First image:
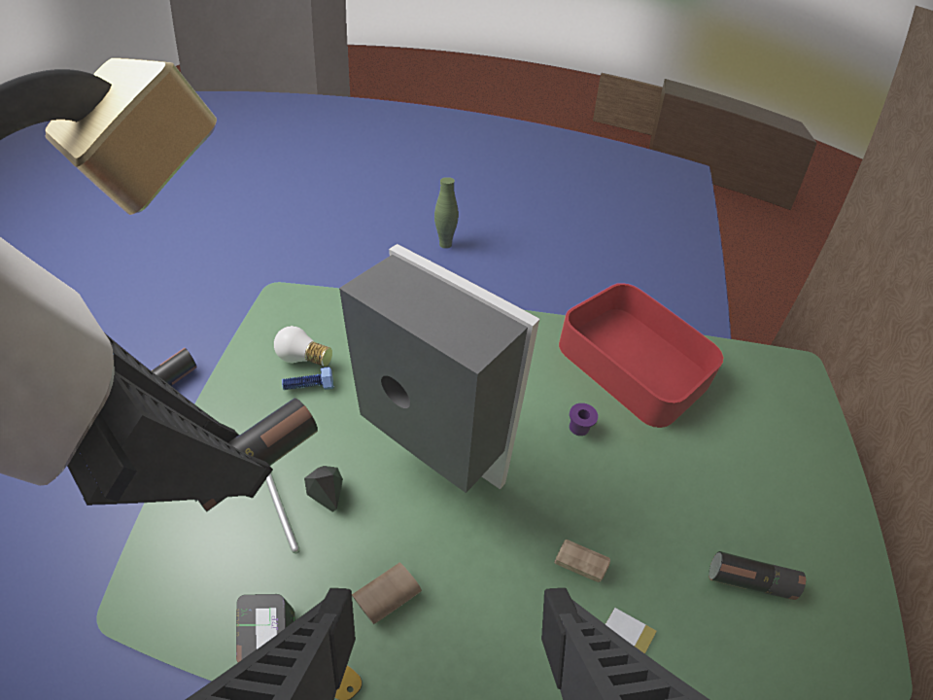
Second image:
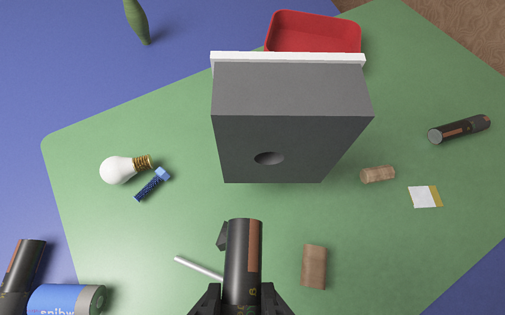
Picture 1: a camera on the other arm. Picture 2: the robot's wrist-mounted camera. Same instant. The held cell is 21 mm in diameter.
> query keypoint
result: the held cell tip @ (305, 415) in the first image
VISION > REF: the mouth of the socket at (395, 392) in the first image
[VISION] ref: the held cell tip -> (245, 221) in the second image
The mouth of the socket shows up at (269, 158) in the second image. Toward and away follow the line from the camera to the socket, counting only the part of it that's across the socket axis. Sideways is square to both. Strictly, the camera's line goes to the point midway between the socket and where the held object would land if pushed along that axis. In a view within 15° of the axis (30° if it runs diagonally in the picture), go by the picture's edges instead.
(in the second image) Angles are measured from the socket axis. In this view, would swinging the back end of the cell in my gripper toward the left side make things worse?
Yes
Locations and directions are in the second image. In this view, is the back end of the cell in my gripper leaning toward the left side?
Yes
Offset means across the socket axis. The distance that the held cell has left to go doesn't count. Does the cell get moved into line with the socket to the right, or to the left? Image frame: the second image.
right
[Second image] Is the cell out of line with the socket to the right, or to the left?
left
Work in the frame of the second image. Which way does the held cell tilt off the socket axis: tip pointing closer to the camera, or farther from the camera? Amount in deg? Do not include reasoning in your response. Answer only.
farther, 2 degrees
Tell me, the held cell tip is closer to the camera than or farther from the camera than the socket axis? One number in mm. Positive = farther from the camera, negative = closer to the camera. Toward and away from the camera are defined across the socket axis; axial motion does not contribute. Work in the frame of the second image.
-11.9
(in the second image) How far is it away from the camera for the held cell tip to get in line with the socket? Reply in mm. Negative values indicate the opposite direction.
+11.9
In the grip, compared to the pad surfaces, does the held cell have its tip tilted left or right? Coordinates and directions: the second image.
right
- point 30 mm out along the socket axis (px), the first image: (355, 425)
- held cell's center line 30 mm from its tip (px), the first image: (258, 448)
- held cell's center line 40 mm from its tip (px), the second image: (241, 297)
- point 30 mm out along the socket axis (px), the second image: (271, 198)
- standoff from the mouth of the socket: 47.4 mm
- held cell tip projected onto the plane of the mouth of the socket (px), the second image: (245, 151)
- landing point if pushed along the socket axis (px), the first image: (371, 363)
